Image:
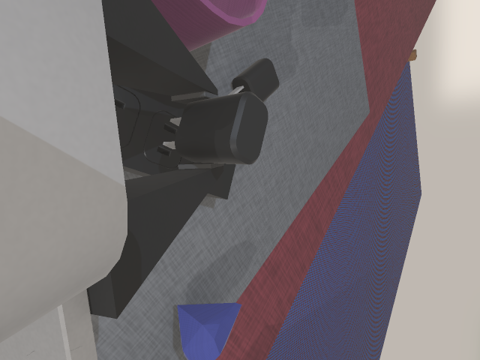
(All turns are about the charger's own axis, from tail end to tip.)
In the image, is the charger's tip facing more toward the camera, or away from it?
Away

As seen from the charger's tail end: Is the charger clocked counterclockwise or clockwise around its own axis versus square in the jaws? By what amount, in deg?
Clockwise, 25°
